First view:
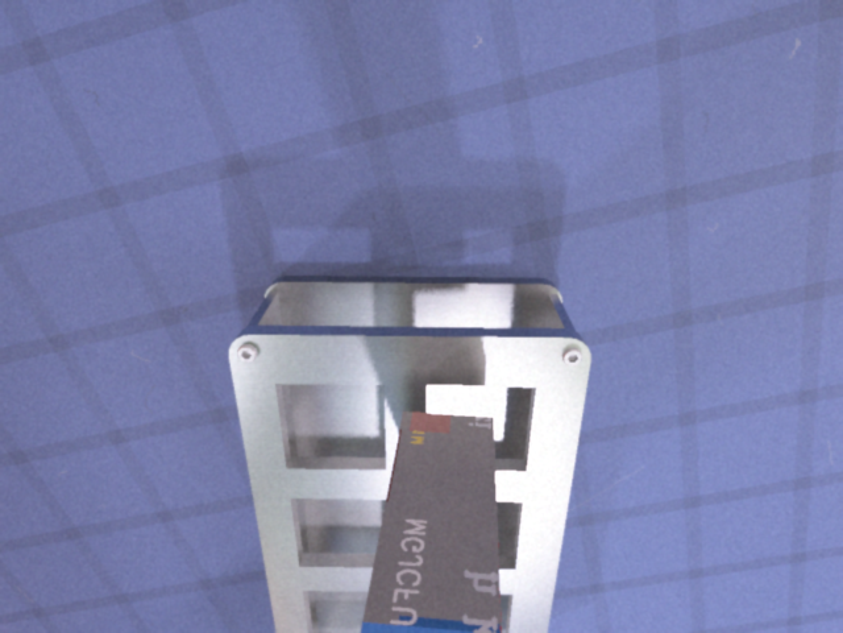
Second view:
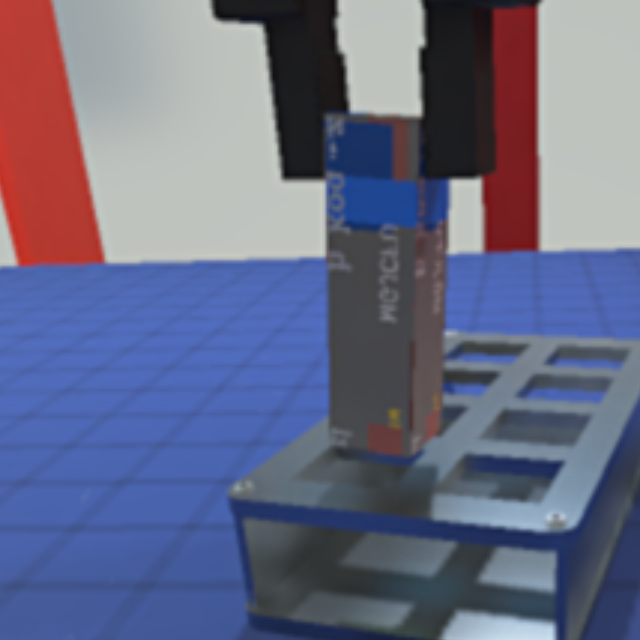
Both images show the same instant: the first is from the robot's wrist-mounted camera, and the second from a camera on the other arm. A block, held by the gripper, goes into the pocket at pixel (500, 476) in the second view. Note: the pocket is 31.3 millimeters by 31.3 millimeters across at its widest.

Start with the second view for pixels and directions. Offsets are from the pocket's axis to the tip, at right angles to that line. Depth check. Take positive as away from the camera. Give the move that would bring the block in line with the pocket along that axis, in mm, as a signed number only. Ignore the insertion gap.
-11
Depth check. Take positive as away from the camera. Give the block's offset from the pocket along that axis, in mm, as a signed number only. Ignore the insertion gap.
+11
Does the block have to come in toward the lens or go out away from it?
in
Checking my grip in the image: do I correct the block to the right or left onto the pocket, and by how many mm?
Right, 32 mm
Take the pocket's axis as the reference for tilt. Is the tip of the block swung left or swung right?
It's swung left.
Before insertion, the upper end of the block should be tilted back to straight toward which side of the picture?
Left
